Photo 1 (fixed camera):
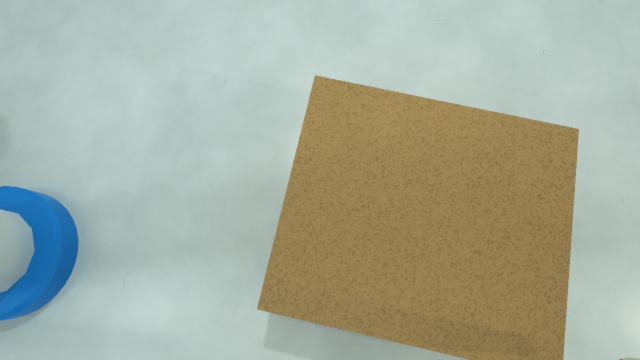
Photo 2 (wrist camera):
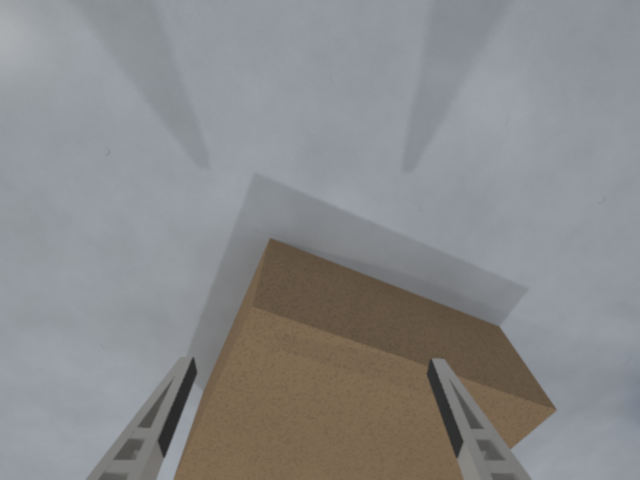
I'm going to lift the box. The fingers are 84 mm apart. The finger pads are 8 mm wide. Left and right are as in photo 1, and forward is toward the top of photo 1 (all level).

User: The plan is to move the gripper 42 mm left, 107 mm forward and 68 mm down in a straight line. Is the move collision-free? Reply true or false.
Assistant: false
